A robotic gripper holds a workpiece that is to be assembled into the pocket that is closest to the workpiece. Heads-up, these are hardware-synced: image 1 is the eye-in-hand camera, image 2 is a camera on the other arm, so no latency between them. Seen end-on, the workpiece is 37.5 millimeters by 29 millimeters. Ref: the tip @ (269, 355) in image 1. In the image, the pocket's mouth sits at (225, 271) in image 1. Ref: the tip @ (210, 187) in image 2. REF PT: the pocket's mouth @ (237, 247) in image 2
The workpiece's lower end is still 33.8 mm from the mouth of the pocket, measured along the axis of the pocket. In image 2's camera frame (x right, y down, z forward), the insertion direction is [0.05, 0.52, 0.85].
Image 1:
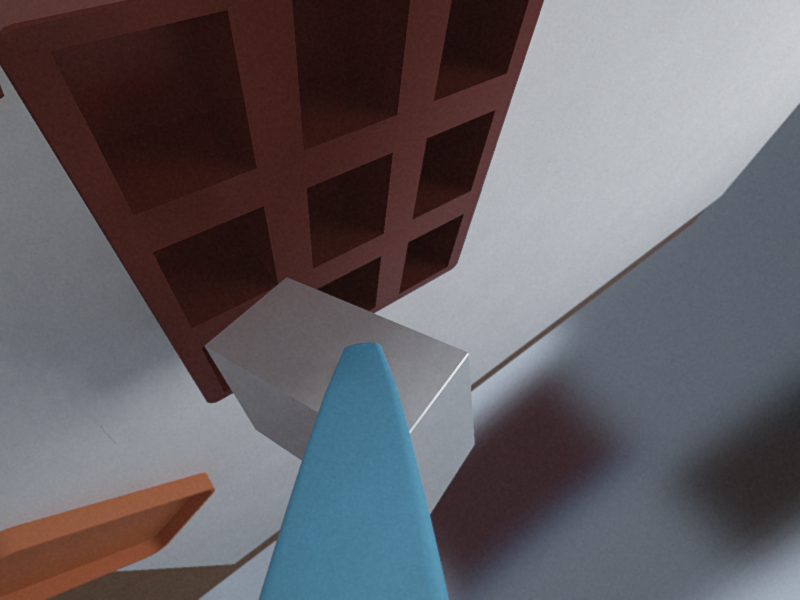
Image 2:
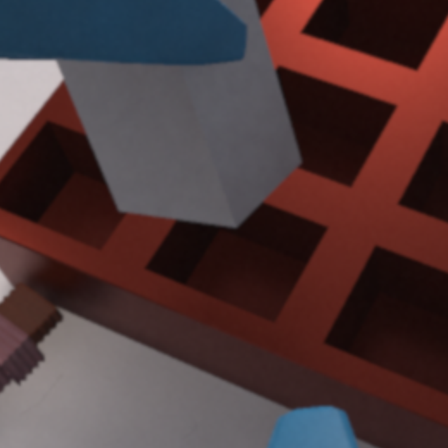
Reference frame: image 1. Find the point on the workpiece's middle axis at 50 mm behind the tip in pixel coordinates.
(411, 432)

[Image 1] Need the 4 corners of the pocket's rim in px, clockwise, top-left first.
(152, 252), (263, 206), (278, 285), (191, 328)

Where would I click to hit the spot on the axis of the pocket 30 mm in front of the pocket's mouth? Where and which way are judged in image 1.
(271, 341)

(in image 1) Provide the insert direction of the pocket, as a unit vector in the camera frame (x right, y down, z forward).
[-0.59, -0.71, 0.39]

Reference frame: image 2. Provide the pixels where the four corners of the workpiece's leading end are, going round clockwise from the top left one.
(119, 212), (188, 152), (302, 163), (236, 228)

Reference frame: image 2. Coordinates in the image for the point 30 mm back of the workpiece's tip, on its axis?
(172, 80)

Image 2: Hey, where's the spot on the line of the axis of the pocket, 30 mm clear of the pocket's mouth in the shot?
(218, 188)

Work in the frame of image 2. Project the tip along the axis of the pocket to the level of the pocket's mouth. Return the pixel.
(233, 255)

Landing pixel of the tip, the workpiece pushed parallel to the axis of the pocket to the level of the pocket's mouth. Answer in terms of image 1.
(217, 275)

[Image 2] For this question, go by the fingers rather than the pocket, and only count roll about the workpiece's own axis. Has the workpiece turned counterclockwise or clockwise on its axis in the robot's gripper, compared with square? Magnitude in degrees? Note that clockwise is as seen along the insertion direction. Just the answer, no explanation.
0°

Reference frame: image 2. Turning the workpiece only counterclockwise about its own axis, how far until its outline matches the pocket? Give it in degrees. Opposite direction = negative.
+1

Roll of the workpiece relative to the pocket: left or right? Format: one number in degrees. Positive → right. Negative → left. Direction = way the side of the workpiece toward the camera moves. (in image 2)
-1

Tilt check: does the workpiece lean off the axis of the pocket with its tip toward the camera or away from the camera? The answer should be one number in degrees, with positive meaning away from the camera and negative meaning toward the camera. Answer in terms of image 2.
-27

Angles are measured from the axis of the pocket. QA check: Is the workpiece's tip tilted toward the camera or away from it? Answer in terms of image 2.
The tip is tilted 27° toward the camera.

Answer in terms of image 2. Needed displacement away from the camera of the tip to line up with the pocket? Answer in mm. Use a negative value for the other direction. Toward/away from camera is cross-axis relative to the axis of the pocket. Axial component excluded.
+1.9

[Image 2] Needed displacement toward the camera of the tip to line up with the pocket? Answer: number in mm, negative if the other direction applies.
-1.9
